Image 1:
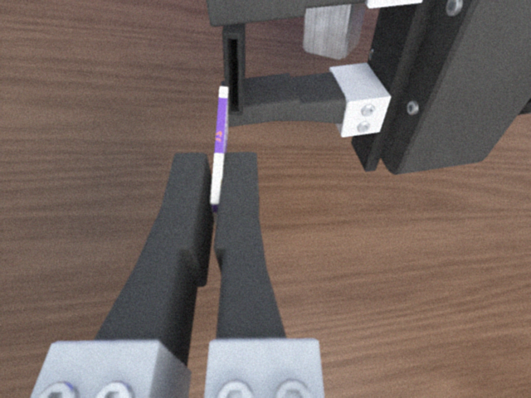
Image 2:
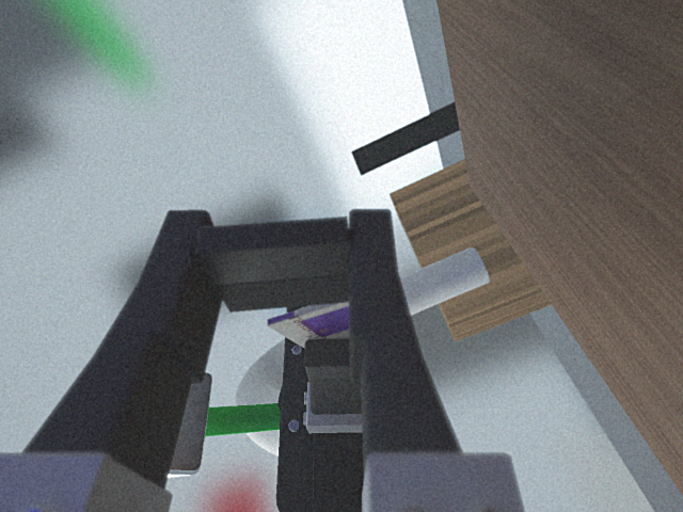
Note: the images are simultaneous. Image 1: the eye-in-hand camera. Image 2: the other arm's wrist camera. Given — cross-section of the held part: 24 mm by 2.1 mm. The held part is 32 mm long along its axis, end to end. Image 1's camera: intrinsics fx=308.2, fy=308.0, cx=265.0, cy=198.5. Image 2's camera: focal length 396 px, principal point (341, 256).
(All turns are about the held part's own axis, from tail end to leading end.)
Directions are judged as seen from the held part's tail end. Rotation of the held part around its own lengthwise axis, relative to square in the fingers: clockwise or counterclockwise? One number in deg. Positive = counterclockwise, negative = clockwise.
-7.6
